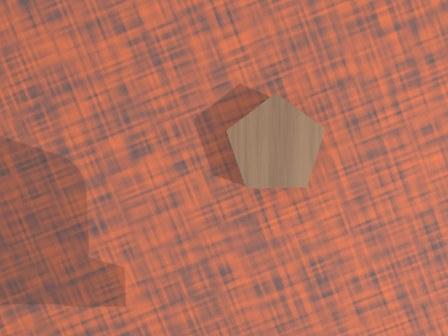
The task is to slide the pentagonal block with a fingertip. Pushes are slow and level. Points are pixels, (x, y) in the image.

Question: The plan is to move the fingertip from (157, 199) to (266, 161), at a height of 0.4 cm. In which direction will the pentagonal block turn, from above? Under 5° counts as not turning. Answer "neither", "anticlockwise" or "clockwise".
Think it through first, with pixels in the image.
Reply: In the image, it goes mostly right.
The center of mass is at (274, 146).
The push's line passes below the center of mass.
Pushing right, below the center of mass, turns it counterclockwise.
Answer: anticlockwise
